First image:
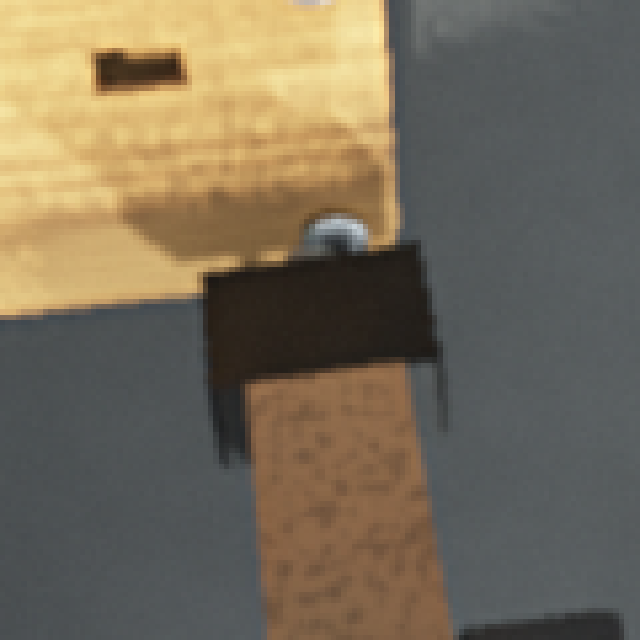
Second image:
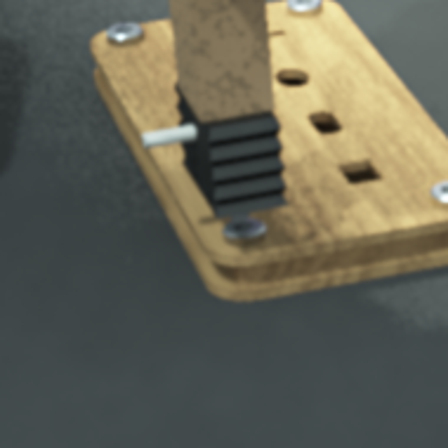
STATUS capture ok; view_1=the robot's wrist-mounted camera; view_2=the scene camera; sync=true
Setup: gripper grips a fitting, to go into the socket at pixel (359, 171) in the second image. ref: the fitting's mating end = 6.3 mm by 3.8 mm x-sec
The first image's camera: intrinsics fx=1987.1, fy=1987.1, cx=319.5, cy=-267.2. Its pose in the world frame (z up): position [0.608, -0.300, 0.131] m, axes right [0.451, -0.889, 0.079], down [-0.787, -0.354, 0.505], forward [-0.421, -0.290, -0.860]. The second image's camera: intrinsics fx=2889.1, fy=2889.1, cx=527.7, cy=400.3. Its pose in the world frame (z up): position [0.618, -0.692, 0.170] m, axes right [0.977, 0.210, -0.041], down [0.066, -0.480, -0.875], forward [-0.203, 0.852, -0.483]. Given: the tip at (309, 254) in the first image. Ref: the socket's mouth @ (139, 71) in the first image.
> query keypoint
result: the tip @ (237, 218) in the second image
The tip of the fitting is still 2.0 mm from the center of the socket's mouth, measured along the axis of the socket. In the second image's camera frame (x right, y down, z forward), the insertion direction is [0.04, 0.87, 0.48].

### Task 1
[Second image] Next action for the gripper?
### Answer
Move the fitting 17 mm to the right and 16 mm away from the viewer. Then guide it straight in.
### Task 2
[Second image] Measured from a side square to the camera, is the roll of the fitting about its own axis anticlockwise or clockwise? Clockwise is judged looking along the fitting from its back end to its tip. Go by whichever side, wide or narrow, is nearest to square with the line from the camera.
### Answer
anticlockwise
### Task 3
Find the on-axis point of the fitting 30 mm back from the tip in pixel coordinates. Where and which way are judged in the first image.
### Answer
(349, 557)
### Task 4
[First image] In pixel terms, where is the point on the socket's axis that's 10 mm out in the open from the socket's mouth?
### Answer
(139, 157)
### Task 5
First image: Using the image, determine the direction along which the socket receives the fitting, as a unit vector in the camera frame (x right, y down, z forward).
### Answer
[-0.08, -0.50, 0.86]
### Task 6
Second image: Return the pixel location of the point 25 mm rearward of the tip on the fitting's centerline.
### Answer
(221, 42)
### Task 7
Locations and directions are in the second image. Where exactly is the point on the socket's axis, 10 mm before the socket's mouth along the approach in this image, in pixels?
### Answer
(354, 104)
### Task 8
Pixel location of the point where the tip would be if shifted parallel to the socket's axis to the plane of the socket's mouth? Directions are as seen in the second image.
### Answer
(238, 231)
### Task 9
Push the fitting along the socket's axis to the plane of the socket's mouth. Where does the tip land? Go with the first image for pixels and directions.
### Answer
(308, 237)
